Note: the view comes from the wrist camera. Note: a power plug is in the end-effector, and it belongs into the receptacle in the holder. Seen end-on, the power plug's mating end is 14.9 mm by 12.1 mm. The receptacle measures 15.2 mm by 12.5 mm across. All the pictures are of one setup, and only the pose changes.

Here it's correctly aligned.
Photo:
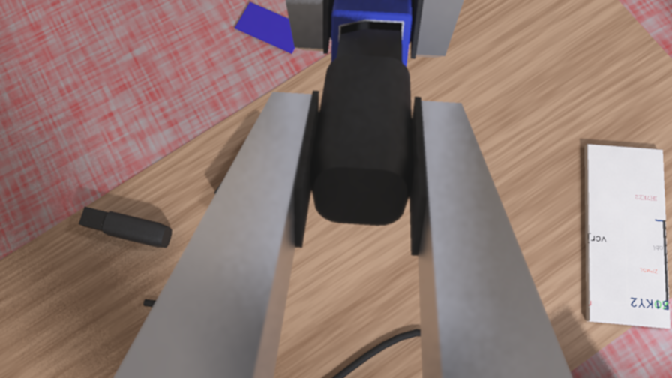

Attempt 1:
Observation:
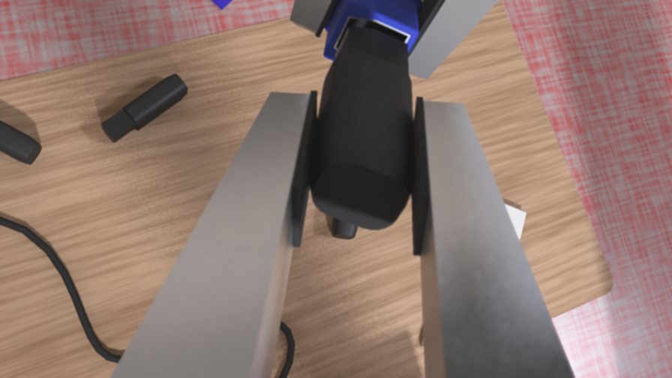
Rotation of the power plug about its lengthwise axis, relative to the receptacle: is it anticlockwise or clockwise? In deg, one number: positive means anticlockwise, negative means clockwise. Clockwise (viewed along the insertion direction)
0.0

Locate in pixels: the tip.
(369, 51)

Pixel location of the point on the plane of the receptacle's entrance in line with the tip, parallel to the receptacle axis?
(370, 44)

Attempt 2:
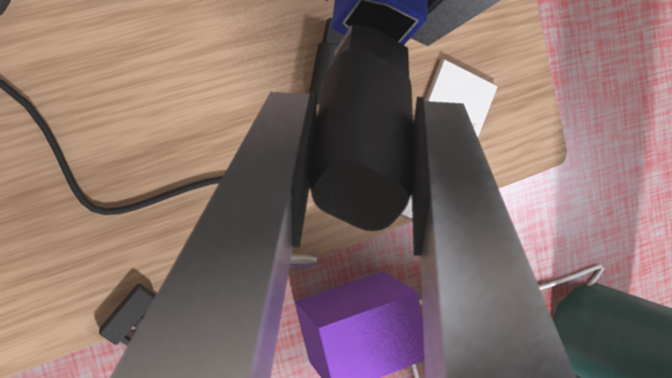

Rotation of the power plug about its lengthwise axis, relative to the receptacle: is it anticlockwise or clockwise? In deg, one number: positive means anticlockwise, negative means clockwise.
0.1

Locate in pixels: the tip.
(369, 51)

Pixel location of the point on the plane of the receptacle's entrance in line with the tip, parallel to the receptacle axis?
(371, 22)

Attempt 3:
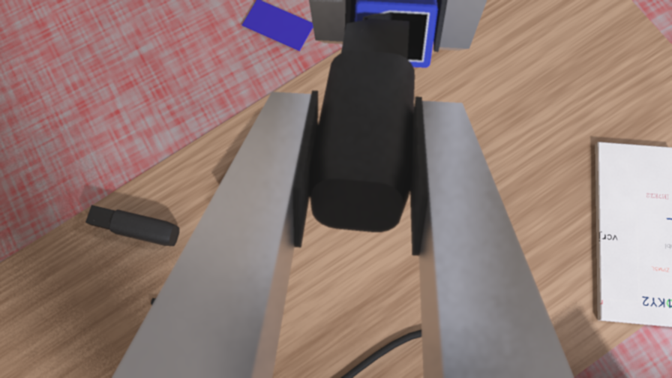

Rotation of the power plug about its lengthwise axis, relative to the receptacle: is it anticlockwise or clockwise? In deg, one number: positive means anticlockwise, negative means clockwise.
0.0

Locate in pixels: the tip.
(376, 40)

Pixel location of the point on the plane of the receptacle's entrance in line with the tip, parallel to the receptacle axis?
(376, 35)
